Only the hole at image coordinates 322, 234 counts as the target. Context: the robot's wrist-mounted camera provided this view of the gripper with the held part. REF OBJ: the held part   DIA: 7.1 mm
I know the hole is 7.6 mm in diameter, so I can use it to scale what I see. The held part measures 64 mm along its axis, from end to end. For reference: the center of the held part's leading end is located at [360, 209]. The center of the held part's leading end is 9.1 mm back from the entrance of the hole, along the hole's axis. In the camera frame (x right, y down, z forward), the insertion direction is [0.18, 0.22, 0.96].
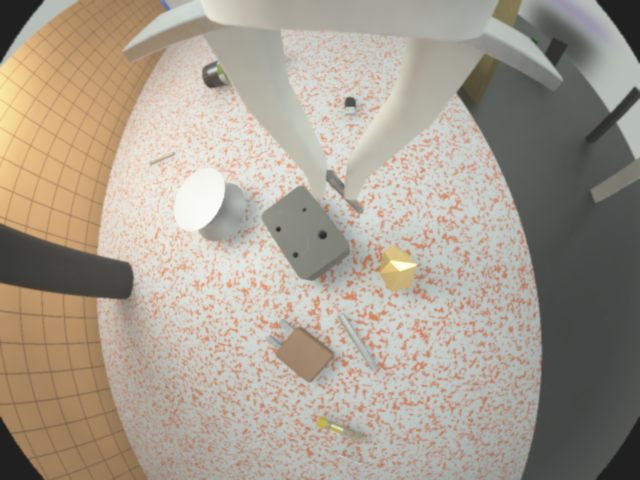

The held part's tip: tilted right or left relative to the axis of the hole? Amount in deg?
15.1° right

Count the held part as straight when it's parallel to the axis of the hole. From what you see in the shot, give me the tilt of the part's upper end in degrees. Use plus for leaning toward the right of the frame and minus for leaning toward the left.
-15.1°

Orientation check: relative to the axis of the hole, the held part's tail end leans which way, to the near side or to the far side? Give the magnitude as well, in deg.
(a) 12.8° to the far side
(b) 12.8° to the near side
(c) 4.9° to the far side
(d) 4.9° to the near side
c

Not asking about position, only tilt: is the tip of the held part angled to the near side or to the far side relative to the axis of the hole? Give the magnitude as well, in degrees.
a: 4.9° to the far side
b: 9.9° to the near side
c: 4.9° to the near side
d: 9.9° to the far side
c

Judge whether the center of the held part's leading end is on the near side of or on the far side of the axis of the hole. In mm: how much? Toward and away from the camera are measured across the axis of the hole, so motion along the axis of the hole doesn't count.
8.4 mm to the far side

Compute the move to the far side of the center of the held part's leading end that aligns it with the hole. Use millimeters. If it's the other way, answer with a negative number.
-8.4

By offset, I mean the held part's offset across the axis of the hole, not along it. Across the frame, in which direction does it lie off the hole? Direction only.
right

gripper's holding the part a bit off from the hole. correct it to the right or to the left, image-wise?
to the left
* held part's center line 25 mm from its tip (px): [350, 198]
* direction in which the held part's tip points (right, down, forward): [0.44, 0.21, 0.87]
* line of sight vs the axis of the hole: 17.1°
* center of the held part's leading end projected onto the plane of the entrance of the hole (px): [360, 213]
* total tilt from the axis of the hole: 15.8°
